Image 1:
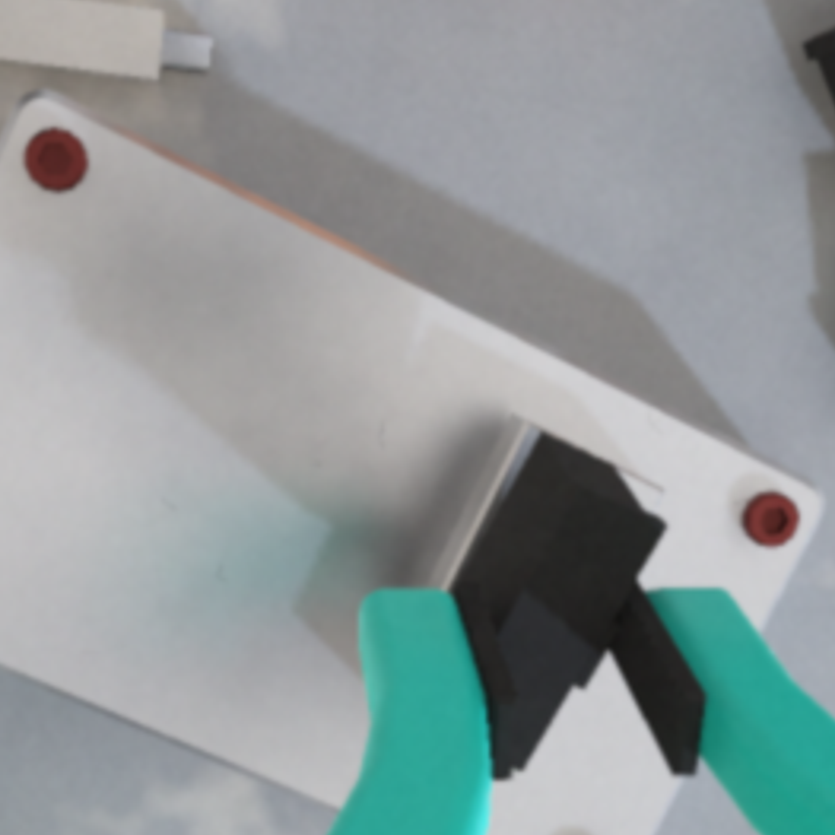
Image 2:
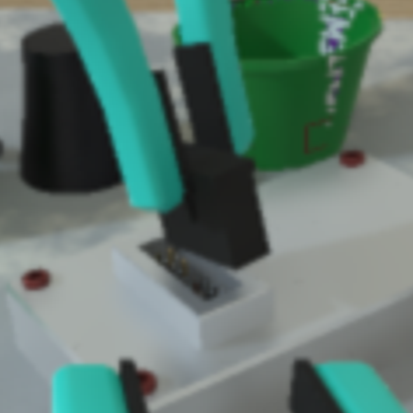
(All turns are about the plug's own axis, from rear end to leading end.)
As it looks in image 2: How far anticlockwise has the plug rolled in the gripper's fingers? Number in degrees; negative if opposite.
-25
